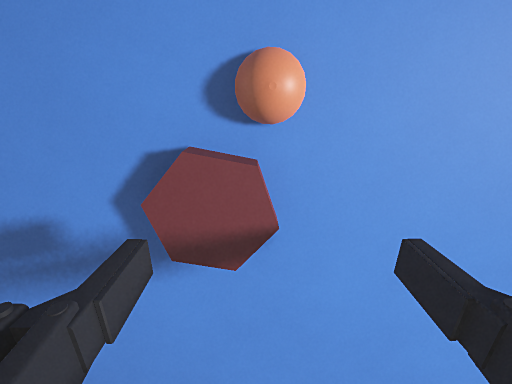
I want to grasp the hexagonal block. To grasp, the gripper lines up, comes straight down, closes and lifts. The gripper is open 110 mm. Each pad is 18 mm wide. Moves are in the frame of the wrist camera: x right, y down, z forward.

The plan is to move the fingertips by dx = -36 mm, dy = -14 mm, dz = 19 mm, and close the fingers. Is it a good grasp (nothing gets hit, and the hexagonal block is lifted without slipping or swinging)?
No.
